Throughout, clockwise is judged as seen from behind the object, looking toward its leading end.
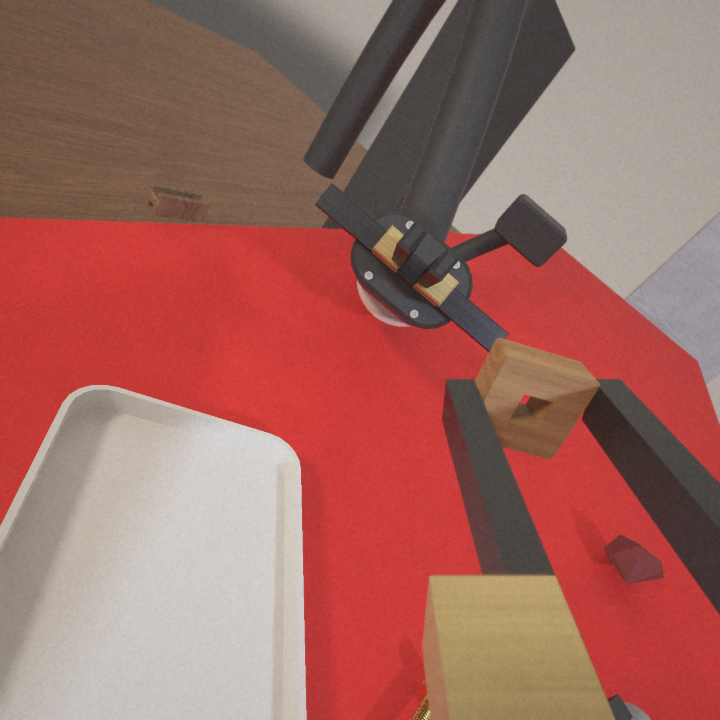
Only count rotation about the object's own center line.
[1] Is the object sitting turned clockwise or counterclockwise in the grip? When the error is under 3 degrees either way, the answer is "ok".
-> Clockwise
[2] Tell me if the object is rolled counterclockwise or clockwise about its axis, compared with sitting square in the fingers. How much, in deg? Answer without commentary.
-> Clockwise, 18 degrees
